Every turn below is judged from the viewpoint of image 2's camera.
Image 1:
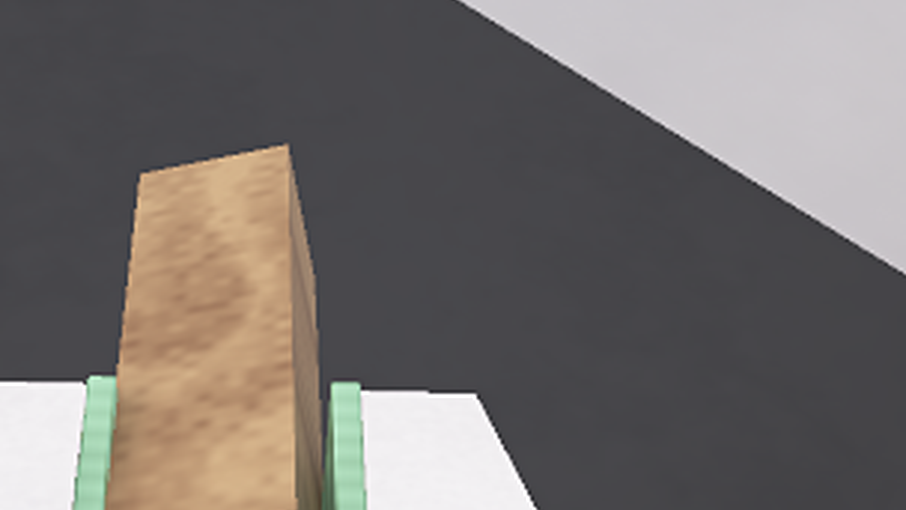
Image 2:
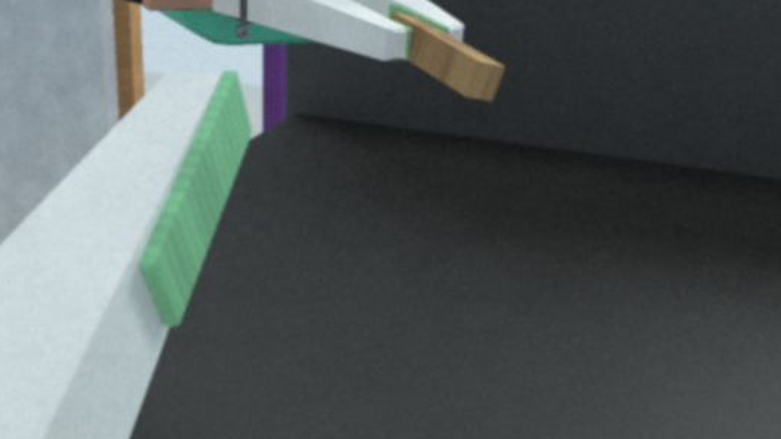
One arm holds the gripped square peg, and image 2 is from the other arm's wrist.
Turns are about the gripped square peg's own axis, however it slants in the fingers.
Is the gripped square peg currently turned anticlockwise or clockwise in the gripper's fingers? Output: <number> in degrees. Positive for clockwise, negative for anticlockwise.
13

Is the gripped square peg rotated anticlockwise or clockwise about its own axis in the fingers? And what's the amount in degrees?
Clockwise, 13 degrees

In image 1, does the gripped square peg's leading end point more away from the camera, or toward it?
Away
